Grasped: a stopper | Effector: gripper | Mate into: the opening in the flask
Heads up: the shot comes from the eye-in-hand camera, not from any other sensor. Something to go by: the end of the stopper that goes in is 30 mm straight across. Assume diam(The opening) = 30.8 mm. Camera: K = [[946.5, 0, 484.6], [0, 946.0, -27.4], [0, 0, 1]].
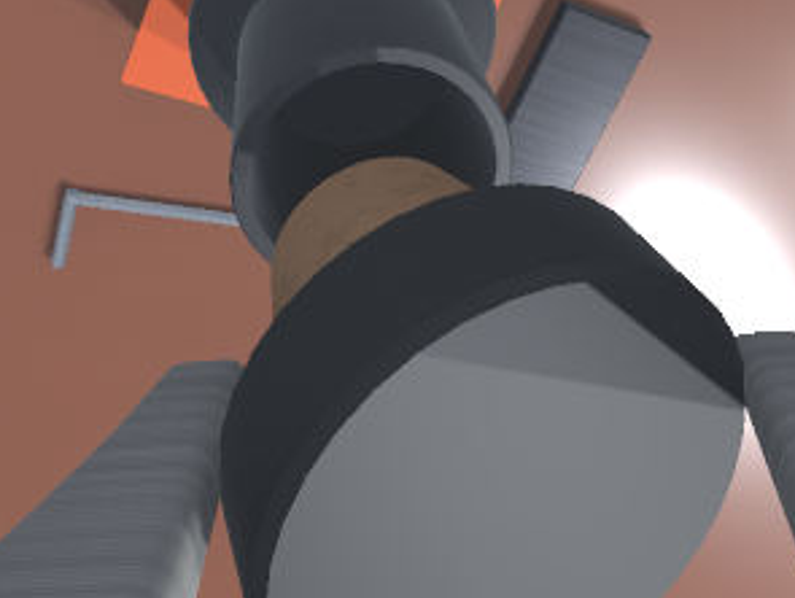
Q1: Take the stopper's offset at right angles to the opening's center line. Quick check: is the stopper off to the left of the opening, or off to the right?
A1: It's off to the left.

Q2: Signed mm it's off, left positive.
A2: 2 mm

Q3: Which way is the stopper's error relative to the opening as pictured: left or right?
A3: Left

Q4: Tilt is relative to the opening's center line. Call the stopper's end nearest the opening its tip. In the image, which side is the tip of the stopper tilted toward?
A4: Left

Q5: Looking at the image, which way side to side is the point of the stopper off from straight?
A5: Left

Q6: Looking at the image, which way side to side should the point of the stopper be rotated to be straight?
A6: Right
